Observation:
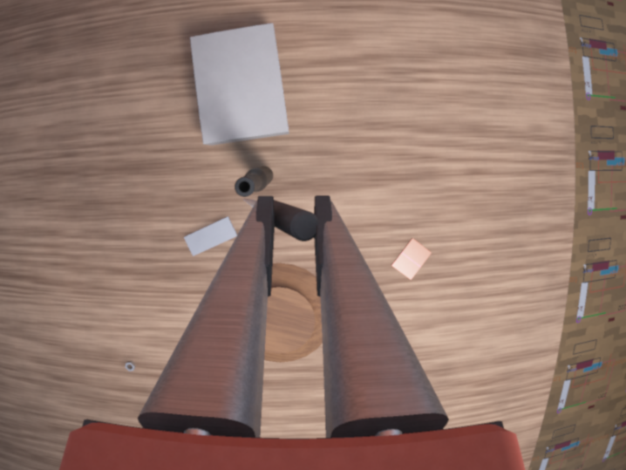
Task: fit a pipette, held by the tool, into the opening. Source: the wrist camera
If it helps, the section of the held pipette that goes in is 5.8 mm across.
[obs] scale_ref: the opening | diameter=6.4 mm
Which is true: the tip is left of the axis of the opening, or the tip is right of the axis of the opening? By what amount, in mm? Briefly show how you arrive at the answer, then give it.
Tip at (243, 199), opening at (244, 186)
Gap along the axis ≈ 8.8 mm
Pushed straight in, it lands at (245, 197)
Its miss has a component of 1.3 px right
Scale that way ≈ 1.84 px/mm
Offset = 1.3 / 1.84 = 0.7 mm
Answer: Right, 0.7 mm

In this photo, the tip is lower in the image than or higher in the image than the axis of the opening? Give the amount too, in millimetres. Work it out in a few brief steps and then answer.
Tip at (243, 199), opening at (244, 186)
Gap along the axis ≈ 8.8 mm
Pushed straight in, it lands at (245, 197)
Its miss has a component of 10.8 px down in the image
Scale that way ≈ 1.85 px/mm
Offset = 10.8 / 1.85 = 5.8 mm
Answer: Lower, 5.8 mm

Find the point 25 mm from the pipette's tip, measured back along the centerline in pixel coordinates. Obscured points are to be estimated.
(254, 203)

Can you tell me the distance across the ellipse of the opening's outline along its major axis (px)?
12 px

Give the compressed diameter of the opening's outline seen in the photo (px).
12 px

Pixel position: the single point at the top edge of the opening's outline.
(244, 181)

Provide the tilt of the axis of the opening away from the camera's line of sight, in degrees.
8 deg

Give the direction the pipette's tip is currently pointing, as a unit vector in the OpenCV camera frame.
[-0.27, -0.08, 0.96]

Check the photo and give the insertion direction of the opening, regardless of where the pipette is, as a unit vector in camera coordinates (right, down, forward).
[0.04, -0.09, 1.00]

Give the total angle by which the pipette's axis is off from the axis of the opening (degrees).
18 deg
